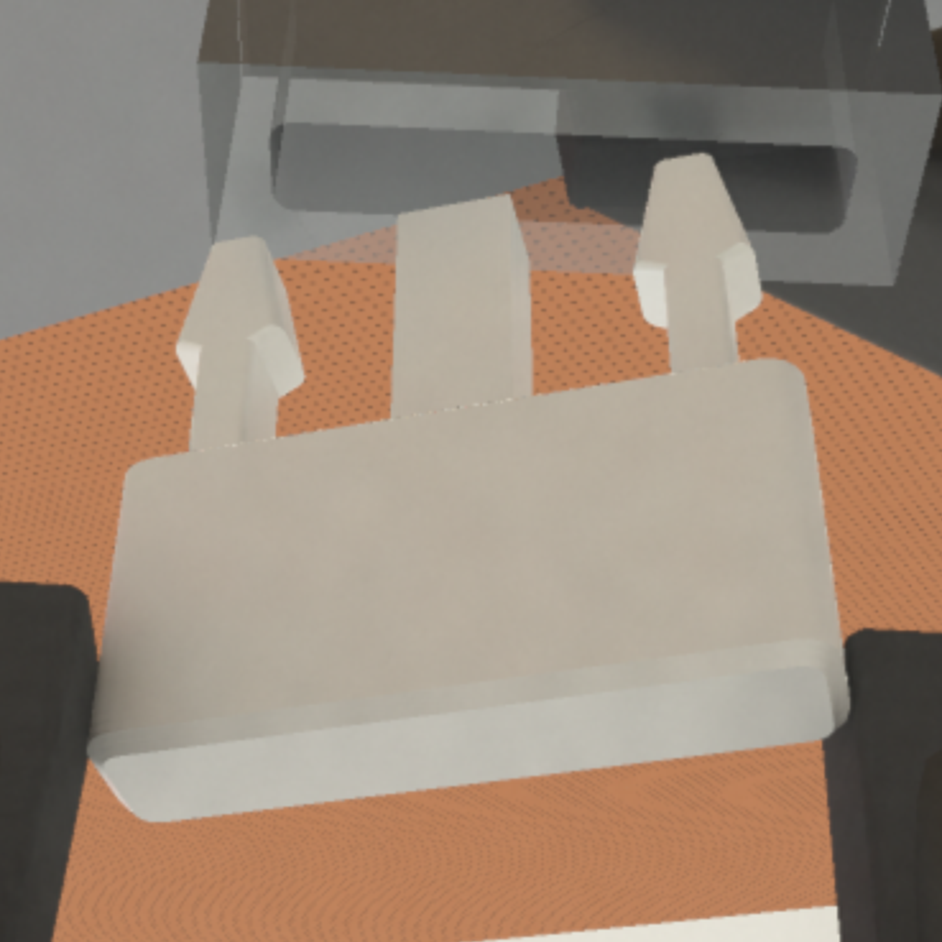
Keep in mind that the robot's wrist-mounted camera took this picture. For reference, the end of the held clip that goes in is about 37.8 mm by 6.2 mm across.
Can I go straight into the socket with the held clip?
Not yet. Swing the held clip's rear end 2 degrees closer to the camera, pivoting on its leading end. Turn it 15 degrees clockwise, as seen from its rear end. Move the held clip 6.4 mm right and 1.8 mm closer to the camera. Then guide it straight in.
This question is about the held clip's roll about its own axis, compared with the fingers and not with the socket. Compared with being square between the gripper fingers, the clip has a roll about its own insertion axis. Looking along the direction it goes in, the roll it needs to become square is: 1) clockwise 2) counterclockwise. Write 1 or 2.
1
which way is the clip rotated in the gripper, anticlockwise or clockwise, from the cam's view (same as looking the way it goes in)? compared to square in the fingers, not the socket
anticlockwise
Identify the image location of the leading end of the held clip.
(464, 233)
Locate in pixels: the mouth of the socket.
(560, 179)
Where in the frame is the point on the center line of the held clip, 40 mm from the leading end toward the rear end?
(462, 733)
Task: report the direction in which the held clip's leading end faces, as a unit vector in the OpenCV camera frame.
[0.01, -0.79, 0.61]
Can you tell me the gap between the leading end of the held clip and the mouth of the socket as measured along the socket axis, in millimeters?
3.6 mm
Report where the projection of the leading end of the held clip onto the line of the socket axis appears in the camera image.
(560, 214)
